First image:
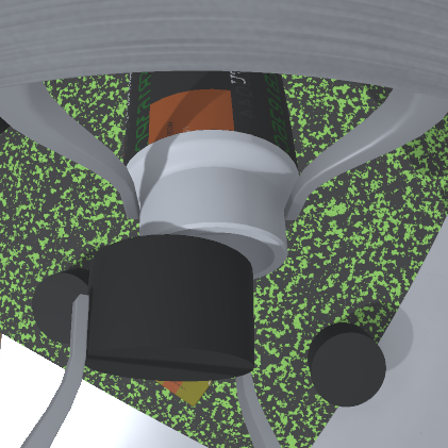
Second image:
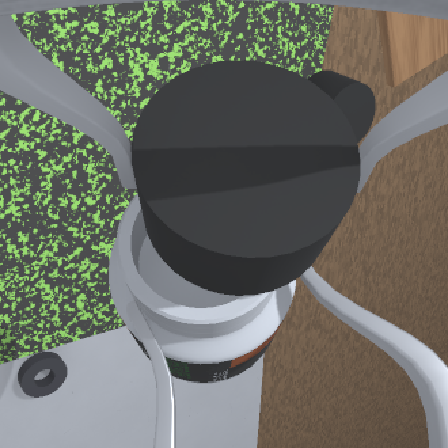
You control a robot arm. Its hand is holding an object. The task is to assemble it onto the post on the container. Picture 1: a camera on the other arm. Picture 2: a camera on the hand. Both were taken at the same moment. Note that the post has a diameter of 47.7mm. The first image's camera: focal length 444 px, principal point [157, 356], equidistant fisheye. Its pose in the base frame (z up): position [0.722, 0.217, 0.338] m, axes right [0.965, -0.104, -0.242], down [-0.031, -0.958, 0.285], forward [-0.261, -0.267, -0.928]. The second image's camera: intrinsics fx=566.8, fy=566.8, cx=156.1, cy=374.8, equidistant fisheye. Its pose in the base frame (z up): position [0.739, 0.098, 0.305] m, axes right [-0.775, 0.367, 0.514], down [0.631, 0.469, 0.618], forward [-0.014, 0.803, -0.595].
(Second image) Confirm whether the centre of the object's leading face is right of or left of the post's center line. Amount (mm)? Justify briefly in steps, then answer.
Leading end at [237, 205], post at [200, 240]
Gap along the axis ≈ 2.9 mm
Pushed straight on, it lands at [237, 209]
Its miss has a component of 35.2 px right
Scale that way ≈ 3.6 px/mm
Offset = 35.2 / 3.6 = 9.8 mm
Answer: right, 9.8 mm
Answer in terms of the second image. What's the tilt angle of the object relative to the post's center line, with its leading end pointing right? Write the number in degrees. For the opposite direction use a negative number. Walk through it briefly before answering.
Leading end at [237, 205]
30 mm back along its center line: [247, 152]
If it were straight, that would be at [242, 150]
The difference has a component of 4.4 px right
At about 4.39 px/mm, that's 4.4 / 4.39 = 1.0 mm
Its rear end leans asin(1.0 / 30) = 2° that way, so its leading end points left
Answer: -2
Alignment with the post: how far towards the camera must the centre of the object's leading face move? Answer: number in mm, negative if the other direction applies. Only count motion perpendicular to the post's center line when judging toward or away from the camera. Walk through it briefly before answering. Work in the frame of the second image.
The second image: leading end at [237, 205], post at [200, 240]
The first image: leading end at [171, 271], post at [213, 259]
Let g be the gap along the axis, d the offset away from the second image's camera, and s the offset to the right in the second image
s ≈ 9.8 mm
In the second image it looks 9.4 mm out along the axis: 0.36 g + 0.93 d - 0.08 s = 9.4
In the first image it looks 3.6 mm out along the axis: 0.92 g + 0.33 d - 0.22 s = 3.6
Solving: g = 2.7 mm, d = 9.9 mm
Answer: 9.9
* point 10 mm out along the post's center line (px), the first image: [213, 289]
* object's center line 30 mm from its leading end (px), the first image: [167, 362]
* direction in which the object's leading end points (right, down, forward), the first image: [0.04, -0.98, 0.21]
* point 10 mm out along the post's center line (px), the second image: [200, 226]
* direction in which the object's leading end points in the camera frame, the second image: [0.06, 0.12, 0.99]
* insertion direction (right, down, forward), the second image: [0.09, 0.13, 0.99]
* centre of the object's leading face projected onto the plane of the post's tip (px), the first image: [171, 263]
